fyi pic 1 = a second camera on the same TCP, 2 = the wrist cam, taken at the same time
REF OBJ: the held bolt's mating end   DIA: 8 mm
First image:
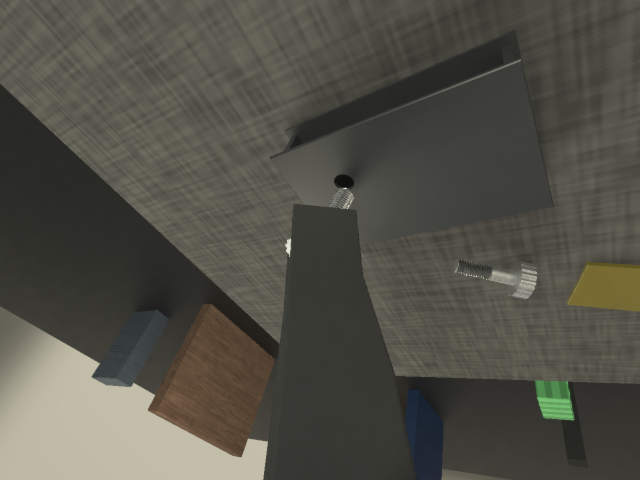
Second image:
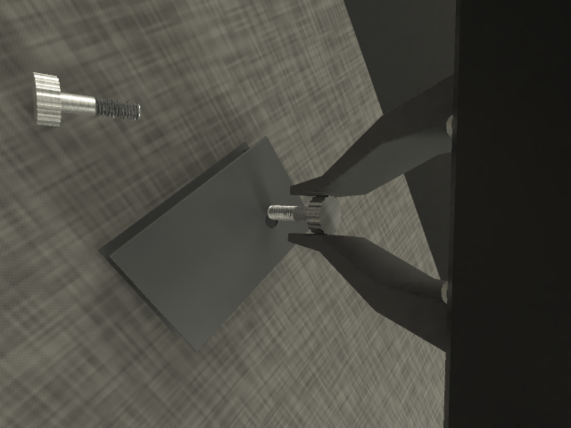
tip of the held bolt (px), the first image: (345, 194)
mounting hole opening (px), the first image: (344, 182)
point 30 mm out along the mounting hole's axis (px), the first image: (327, 233)
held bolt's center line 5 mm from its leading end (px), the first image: (340, 201)
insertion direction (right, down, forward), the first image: [0.25, -0.74, 0.63]
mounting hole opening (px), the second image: (271, 220)
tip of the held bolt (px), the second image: (272, 212)
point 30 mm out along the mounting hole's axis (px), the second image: (309, 222)
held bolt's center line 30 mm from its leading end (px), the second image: (317, 214)
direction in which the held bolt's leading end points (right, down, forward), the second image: [-0.76, -0.04, 0.65]
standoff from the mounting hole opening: 2.6 mm
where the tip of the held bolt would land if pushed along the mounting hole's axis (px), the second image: (269, 212)
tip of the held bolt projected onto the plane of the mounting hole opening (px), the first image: (346, 190)
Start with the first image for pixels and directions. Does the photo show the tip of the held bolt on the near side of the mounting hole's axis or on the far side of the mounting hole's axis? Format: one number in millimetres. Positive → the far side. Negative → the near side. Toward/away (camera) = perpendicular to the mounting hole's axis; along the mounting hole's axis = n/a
4.2
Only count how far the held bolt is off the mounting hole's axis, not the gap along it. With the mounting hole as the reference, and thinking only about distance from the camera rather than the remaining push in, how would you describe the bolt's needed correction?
Closer to the camera
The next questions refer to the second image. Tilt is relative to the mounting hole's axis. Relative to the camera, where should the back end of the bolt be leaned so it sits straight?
Toward the camera
